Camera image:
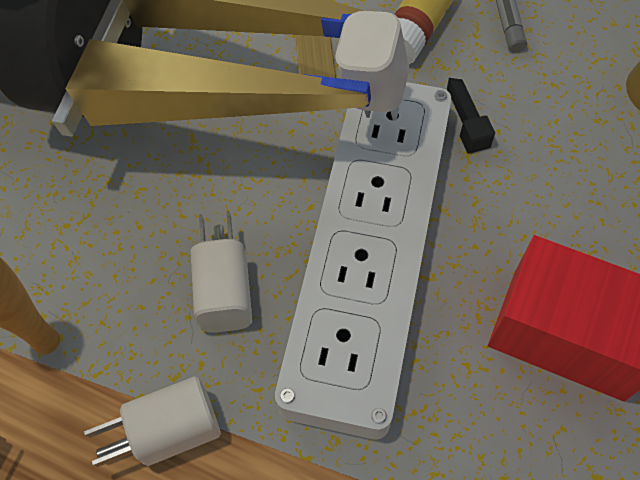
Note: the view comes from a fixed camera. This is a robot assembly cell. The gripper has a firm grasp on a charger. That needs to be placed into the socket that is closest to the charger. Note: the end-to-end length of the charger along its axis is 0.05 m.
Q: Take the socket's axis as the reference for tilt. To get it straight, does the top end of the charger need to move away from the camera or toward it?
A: Away

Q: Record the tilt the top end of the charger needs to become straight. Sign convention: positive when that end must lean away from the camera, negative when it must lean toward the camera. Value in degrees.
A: 5°

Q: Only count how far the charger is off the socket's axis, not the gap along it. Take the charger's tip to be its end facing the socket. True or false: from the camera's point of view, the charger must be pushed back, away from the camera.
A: True

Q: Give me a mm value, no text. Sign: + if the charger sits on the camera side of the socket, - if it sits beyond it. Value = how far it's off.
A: 2

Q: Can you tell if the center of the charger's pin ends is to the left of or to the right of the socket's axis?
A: Left

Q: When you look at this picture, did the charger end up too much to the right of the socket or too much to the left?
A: left

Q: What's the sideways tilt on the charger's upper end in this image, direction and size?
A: Left, 11°
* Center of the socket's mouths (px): [390, 124]
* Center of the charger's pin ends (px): [385, 104]
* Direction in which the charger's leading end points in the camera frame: [0.22, 0.36, 0.91]
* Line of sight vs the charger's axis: 32°

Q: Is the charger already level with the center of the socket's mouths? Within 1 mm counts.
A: No
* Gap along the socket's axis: 20 mm
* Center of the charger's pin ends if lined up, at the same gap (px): [393, 100]
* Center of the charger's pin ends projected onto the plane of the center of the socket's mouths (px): [382, 128]
